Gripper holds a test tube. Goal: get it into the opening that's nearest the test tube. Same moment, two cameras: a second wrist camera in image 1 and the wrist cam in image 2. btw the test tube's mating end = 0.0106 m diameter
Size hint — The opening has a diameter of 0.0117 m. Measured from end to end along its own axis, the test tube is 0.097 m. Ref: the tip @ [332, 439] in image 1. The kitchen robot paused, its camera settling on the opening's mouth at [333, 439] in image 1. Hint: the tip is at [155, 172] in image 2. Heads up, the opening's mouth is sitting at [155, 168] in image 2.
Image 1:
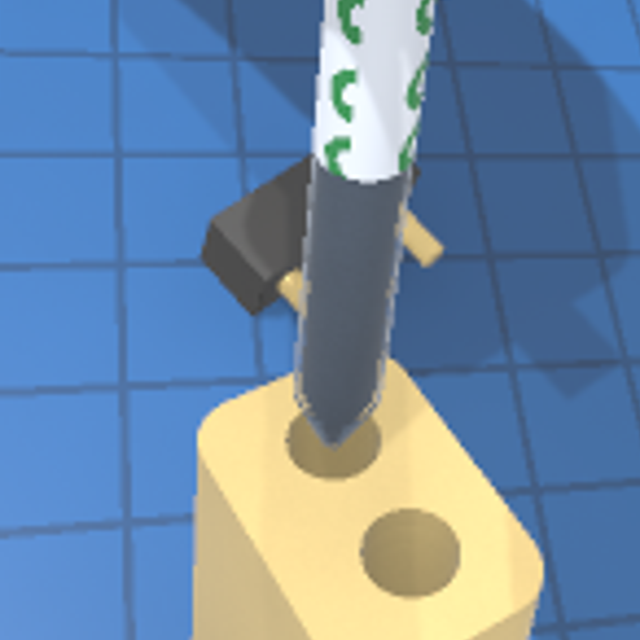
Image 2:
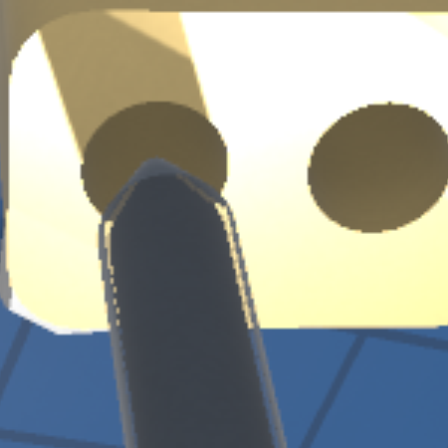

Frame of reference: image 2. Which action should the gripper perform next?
It's lined up and straight, so slide it straight in.
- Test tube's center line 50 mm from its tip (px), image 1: [365, 133]
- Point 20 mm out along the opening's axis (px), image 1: [346, 329]
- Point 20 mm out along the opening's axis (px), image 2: [180, 309]
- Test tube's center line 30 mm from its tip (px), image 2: [195, 393]
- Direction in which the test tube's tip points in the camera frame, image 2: [-0.09, -0.66, 0.75]
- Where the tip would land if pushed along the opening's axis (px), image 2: [155, 171]
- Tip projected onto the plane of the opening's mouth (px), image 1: [332, 440]
